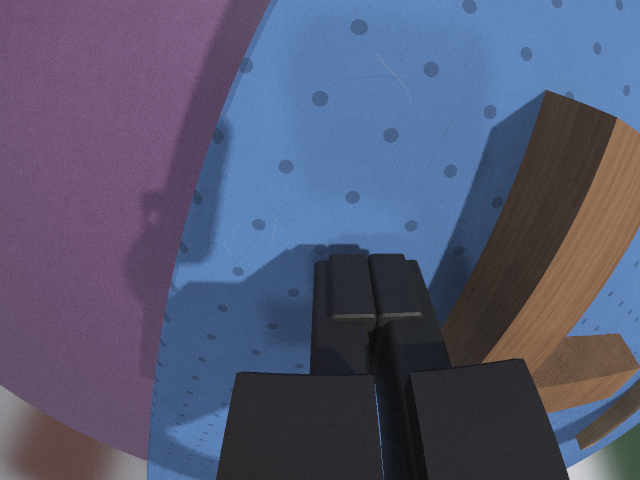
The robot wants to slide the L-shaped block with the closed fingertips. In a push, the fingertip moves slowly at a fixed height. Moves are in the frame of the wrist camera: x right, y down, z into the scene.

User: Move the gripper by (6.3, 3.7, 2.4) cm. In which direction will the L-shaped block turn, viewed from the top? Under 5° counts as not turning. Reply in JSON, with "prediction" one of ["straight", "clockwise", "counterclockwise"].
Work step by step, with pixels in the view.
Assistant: The push goes from (363, 292) to (503, 366).
In the view, it goes mostly right.
The center of mass is at (547, 344).
The push's line passes below the center of mass.
Pushing right, below the center of mass, turns it counterclockwise.
Answer: {"prediction": "counterclockwise"}
